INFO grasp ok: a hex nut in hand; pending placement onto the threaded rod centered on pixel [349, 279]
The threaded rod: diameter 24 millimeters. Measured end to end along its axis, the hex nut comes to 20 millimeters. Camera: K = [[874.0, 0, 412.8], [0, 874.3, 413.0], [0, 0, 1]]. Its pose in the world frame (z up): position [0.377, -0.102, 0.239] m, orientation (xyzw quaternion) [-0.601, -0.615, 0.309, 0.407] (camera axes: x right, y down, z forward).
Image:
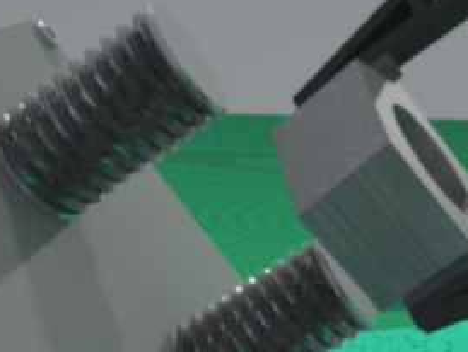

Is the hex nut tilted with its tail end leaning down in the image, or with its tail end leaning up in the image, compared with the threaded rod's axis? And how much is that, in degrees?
Up, 5 degrees
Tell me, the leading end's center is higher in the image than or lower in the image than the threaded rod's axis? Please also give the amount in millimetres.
Higher, 9 mm
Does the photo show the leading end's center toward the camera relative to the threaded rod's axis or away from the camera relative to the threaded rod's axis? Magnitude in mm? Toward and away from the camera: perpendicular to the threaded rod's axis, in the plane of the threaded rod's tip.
Toward, 21 mm
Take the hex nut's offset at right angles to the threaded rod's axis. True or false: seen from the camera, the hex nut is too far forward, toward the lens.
True
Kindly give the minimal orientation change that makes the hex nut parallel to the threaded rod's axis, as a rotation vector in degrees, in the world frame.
[-6, -4, 5]
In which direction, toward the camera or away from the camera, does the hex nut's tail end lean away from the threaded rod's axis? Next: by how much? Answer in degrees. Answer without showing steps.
Toward, 7 degrees
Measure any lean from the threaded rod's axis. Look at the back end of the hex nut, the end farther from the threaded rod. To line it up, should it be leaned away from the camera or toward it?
Away
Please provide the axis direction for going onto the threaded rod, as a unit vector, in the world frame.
[0.00, -0.77, -0.64]
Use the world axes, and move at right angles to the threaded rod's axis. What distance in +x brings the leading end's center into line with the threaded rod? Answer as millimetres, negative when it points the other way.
-18
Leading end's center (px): (350, 226)
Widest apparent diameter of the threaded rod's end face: 101 px
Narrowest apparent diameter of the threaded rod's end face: 20 px
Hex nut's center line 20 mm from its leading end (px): (433, 161)
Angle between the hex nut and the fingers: 8 degrees
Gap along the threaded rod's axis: 10 mm
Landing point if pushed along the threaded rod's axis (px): (306, 254)
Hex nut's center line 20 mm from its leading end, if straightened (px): (439, 168)
